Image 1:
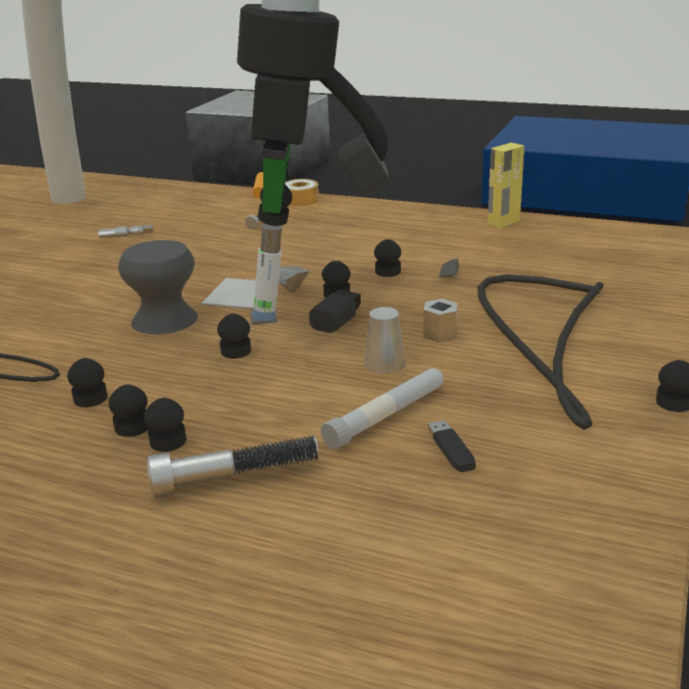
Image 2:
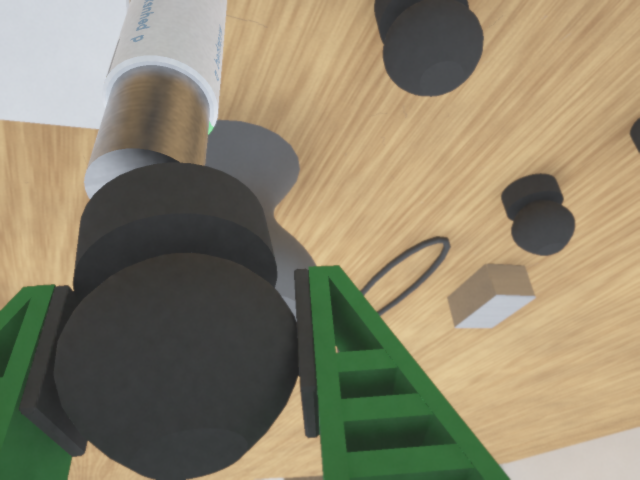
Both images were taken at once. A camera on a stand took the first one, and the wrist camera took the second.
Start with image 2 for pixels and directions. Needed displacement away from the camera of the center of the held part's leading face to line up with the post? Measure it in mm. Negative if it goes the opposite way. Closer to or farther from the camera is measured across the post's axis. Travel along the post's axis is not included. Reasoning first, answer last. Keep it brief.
Image 2: leading end at x=177, y=233, post at x=144, y=191
Image 1: leading end at x=272, y=218, post at x=272, y=226
Let g be the gap along the axis, d the offset away from image 2's camera, and s the offset to the right in image 2
s ≈ 5.0 mm
In image 2 it looks 4.5 mm out along the axis: 0.72 g + 0.69 d - 0.03 s = 4.5
In image 1 it looks -0.3 mm across the axis (right is positive): -0.93 d - 0.38 s = -0.3
Solving: g = 8.1 mm, d = -1.7 mm
So: 1.7
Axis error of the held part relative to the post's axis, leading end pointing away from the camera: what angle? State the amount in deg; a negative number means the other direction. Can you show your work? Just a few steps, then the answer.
If it were straight, the held part would be seen about 50° from end-on
It's seen about 44° from end-on
Its tail end leans 50 - 44 = 6° nearer to the camera, so its leading end points further from the camera
So: 6
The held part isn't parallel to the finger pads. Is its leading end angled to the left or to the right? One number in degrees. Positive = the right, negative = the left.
-9
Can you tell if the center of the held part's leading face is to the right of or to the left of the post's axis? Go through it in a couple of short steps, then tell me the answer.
Leading end at x=177, y=233, post at x=144, y=191
Gap along the axis ≈ 8.2 mm
Pushed straight on, it lands at x=182, y=189
Its miss has a component of 37.5 px to the right
Scale that way ≈ 7.43 px/mm
Offset = 37.5 / 7.43 = 5.0 mm
So: right
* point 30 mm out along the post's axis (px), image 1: x=275, y=189
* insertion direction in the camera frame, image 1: [-0.12, 0.89, 0.43]
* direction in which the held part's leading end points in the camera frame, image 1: [-0.19, 0.81, 0.56]
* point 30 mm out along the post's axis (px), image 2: x=104, y=395
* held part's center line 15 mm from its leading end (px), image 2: x=183, y=326
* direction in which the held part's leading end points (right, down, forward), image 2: [-0.23, -0.70, 0.68]
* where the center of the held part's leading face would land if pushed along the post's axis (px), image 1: x=271, y=228
